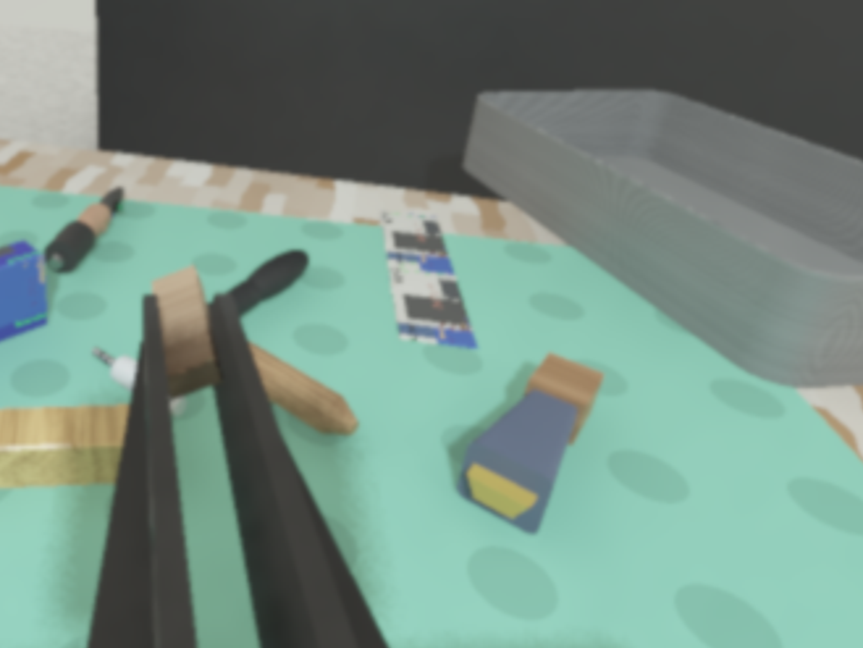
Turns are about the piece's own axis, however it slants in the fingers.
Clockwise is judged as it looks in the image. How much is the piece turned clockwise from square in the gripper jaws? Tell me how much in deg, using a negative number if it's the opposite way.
-23.8

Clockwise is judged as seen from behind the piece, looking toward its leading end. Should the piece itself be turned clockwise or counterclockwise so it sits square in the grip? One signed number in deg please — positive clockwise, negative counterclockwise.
23.8

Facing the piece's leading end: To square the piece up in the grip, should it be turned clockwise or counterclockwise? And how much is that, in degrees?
Counterclockwise, 23.8 degrees

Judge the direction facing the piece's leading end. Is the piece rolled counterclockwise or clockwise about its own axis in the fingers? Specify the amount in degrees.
Clockwise, 23.8 degrees
